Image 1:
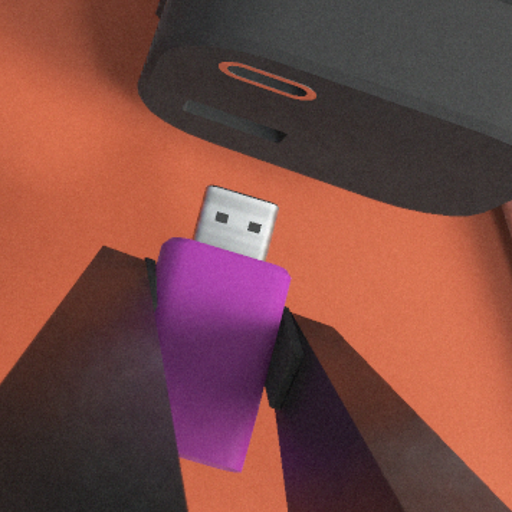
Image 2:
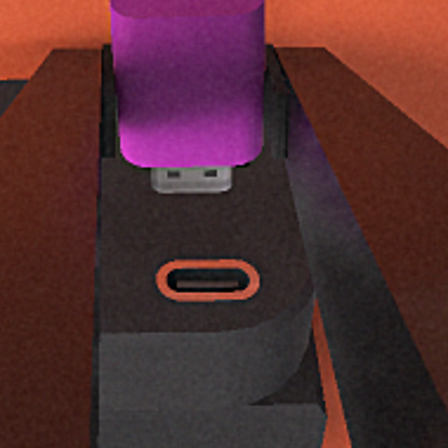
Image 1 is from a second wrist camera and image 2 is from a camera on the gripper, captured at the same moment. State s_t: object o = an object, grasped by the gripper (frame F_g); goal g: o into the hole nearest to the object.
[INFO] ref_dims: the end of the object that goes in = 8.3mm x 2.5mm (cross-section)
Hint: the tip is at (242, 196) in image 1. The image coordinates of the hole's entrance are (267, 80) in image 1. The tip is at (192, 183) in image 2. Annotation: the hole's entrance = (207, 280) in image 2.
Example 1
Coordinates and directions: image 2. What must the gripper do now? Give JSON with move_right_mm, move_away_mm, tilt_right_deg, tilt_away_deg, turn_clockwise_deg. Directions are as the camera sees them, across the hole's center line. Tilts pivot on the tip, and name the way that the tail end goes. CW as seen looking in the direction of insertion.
{"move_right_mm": 2.3, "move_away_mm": -3.2, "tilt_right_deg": 3, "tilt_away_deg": 2, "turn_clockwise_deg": -2}
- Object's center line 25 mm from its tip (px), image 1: (184, 419)
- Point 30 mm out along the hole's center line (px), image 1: (180, 345)
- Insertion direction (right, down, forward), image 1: [0.33, -0.93, 0.16]
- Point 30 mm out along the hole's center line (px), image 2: (221, 89)
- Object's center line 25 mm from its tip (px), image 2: (187, 17)
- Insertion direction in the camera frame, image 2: [0.06, 0.73, 0.68]
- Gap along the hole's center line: 12.0 mm
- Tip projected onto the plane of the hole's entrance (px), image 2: (188, 253)
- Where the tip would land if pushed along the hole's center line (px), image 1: (275, 94)
